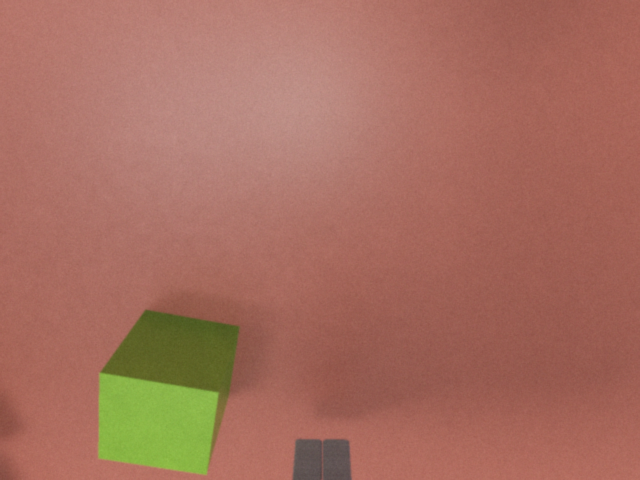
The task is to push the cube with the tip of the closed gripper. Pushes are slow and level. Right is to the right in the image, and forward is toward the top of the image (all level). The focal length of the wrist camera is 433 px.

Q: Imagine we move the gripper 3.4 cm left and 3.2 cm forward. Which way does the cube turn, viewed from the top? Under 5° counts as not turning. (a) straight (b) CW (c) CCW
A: c
